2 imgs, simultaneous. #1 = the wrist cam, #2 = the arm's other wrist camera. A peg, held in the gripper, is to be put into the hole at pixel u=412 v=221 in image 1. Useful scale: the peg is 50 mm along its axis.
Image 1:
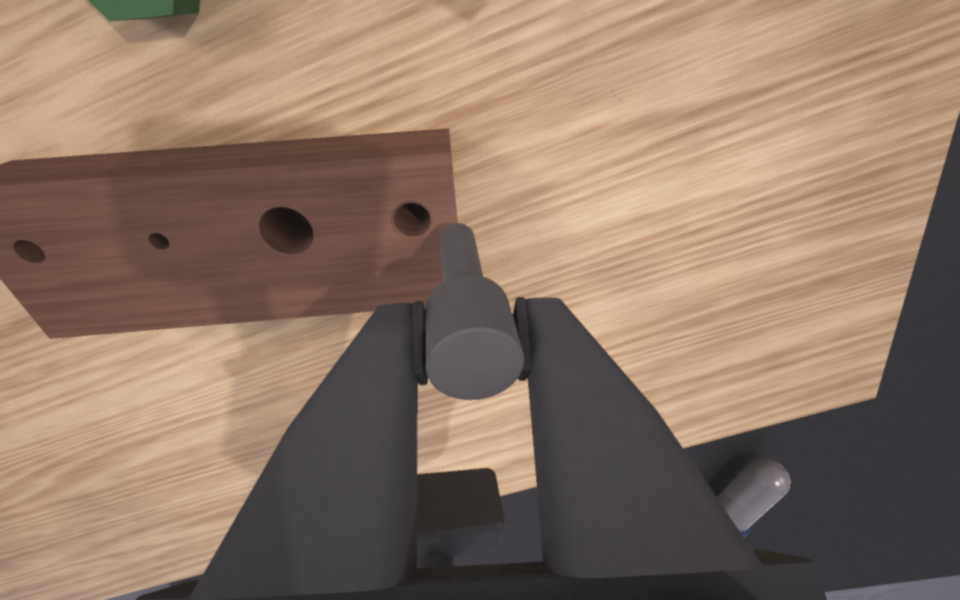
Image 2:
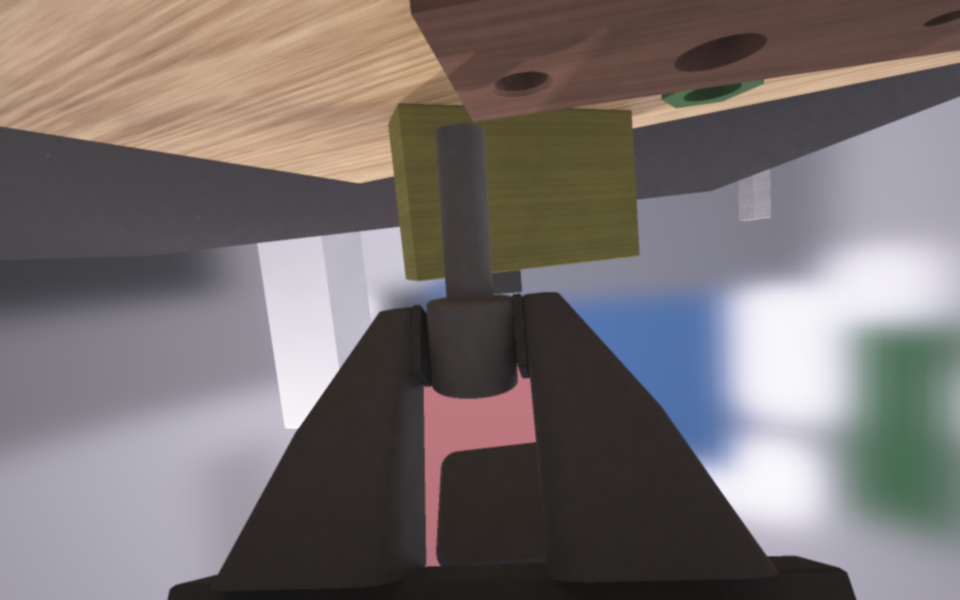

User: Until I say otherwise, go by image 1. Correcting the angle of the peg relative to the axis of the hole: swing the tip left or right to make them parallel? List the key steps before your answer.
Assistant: Tip at (457, 239)
50 mm back along its center line: (475, 366)
If it were straight, that would be at (465, 366)
The difference has a component of 10.2 px right
At about 5.59 px/mm, that's 10.2 / 5.59 = 1.8 mm
Its tail end leans asin(1.8 / 50) = 2° that way, so its tip points left
Answer: right
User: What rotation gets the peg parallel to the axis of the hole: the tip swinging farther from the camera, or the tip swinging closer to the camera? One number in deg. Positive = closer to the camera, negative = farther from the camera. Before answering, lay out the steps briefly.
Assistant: If it were straight, the peg would be seen about 27° from end-on
It's seen about 27° from end-on
Its tail end leans 27 - 27 = 0°
Answer: 0
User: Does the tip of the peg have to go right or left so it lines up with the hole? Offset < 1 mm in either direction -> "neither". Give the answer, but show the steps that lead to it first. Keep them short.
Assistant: Tip at (457, 239), hole at (412, 221)
Gap along the axis ≈ 7.6 mm
Pushed straight in, it lands at (456, 227)
Its miss has a component of 44.8 px right
Scale that way ≈ 3.53 px/mm
Offset = 44.8 / 3.53 = 12.7 mm
Answer: left
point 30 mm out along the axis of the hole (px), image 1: (404, 277)
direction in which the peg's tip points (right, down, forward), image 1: [-0.11, -0.57, 0.81]
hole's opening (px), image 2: (521, 85)
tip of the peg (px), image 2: (459, 131)
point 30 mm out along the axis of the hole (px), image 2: (534, 241)
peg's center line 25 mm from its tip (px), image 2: (467, 261)
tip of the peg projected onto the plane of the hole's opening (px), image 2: (455, 90)
